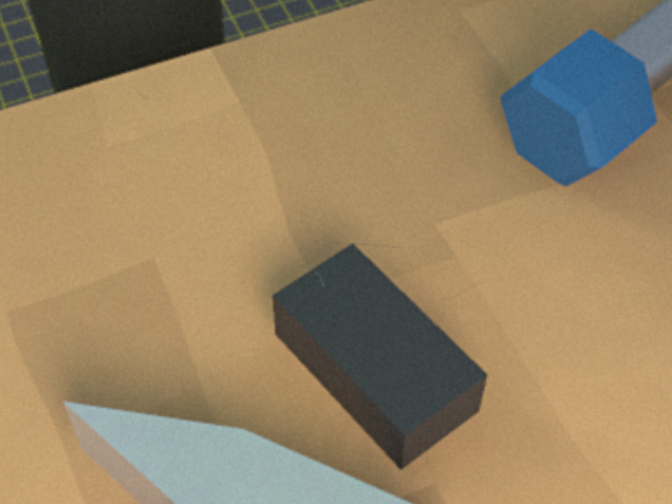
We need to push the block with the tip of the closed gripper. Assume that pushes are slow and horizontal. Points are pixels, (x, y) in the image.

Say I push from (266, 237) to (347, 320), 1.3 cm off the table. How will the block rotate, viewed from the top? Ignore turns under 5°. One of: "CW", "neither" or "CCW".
neither
